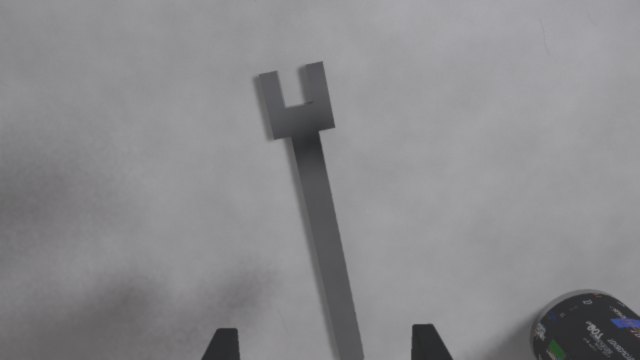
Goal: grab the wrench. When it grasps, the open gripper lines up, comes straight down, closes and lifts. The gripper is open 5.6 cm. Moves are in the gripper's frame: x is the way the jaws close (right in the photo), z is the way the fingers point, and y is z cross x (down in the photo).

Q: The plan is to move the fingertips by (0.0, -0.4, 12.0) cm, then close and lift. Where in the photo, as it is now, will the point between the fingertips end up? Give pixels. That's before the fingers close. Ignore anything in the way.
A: (322, 214)

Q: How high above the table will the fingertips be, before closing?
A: 0.8 cm

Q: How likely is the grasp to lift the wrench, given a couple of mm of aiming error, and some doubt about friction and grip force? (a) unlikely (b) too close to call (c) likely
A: b

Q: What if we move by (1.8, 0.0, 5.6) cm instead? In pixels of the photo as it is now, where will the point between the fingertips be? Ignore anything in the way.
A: (362, 271)

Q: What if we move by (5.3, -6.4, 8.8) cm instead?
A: (428, 117)
